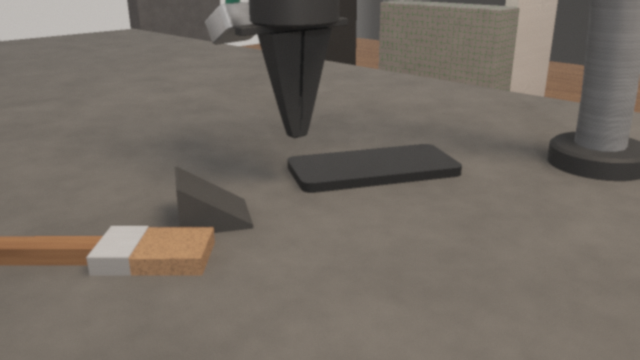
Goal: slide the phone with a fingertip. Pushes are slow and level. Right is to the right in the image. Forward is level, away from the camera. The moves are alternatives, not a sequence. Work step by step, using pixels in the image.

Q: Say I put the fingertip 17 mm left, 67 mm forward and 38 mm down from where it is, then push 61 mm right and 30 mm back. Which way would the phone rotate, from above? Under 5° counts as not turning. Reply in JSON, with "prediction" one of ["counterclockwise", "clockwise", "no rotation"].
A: Center of mass: [373, 166]
Path: [283, 153] to [345, 163]
Looking along the push, its line passes 3 mm right of the center of mass.
The fingertip meets that side 49° from head-on, so it slides along it, and the force ends up right of the center of mass.
That turns it counterclockwise.
Answer: {"prediction": "counterclockwise"}

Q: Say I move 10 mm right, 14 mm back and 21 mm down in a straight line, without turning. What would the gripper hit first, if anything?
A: Path of the gripper's tip: [297, 136] to [309, 164]
Height above the table: 43 mm to 22 mm
Nothing is in the way.
Answer: Nothing

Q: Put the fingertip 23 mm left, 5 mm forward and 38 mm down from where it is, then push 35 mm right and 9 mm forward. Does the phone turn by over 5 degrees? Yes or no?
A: Center of mass: [373, 166]
Path: [272, 176] to [311, 172]
The line of the push goes through the center of mass.
That leaves almost no lever to turn it.
Answer: No
